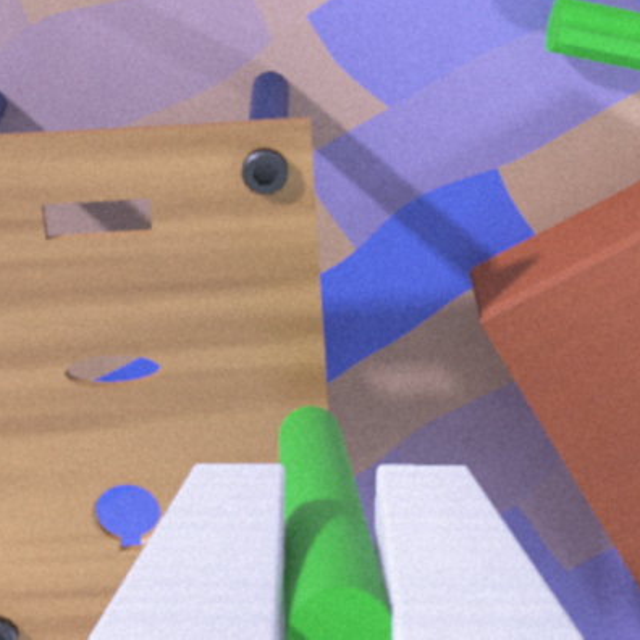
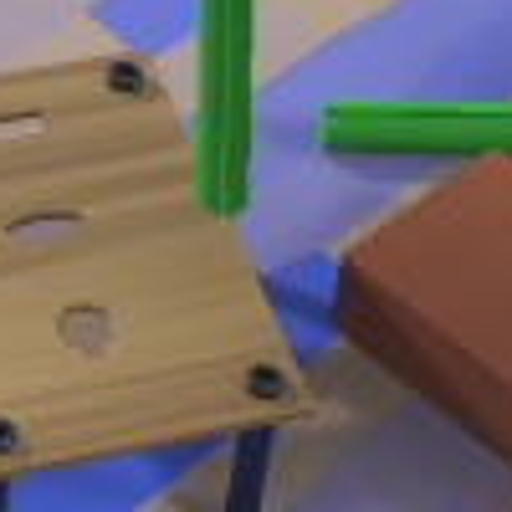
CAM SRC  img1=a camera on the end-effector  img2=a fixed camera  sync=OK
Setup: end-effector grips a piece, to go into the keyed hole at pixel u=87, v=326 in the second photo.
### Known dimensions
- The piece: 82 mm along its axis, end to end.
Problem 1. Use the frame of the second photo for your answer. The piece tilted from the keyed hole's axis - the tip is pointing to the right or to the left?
Right
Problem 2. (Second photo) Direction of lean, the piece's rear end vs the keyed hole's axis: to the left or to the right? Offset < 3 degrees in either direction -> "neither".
Left
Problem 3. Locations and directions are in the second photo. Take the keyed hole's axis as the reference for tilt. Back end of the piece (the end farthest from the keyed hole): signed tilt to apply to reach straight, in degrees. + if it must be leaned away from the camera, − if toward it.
-20°
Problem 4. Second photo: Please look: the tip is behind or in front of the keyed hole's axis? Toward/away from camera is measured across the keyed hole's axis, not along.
Behind
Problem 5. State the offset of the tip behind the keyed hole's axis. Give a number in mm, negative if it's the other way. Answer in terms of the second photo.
21
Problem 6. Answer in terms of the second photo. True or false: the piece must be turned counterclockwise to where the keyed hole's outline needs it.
True
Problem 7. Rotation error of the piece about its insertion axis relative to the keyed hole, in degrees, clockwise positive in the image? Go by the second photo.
+4
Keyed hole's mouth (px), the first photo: (127, 515)
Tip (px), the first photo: (310, 438)
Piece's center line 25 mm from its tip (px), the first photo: (316, 479)
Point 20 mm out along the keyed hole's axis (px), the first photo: (107, 618)
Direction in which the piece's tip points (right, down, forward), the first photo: [-0.02, 0.09, 1.00]
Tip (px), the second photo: (221, 202)
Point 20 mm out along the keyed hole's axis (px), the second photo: (97, 223)
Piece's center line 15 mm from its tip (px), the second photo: (223, 100)
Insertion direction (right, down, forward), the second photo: [-0.06, 0.60, 0.80]
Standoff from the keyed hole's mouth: 6 mm
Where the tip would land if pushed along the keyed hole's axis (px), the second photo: (217, 230)
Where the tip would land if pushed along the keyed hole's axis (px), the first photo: (310, 413)
